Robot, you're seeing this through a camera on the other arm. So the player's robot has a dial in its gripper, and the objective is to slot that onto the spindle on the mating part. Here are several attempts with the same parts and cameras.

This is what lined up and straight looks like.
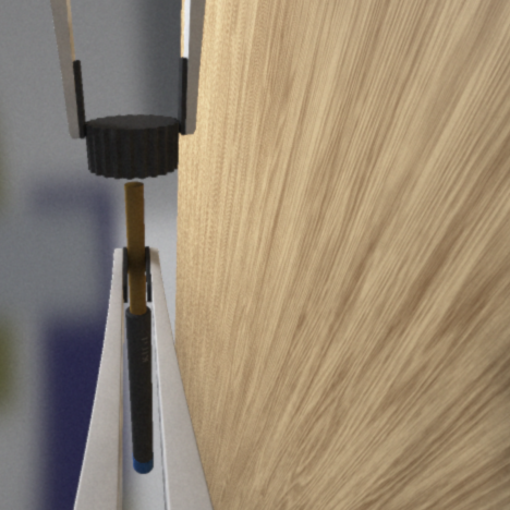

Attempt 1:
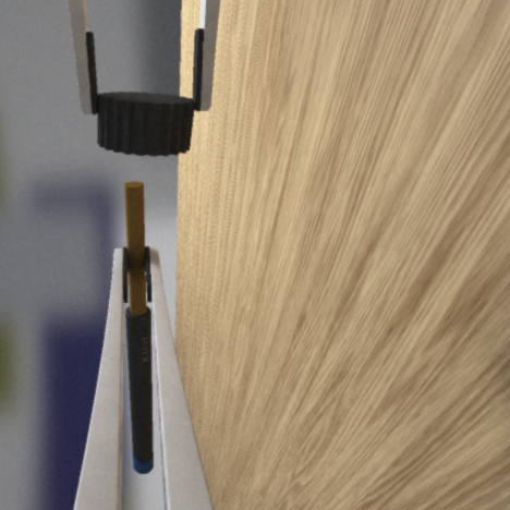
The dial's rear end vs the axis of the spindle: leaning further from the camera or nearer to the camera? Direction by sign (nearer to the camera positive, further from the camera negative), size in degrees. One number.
0
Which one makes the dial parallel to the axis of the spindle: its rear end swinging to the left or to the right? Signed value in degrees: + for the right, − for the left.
-5
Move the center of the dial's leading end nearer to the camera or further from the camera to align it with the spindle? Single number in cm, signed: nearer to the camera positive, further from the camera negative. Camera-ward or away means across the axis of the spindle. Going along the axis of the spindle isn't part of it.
-0.12
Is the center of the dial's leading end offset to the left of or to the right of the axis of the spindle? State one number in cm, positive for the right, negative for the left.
+0.40
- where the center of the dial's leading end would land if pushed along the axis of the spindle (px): (144, 184)
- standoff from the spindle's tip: 1.45 cm
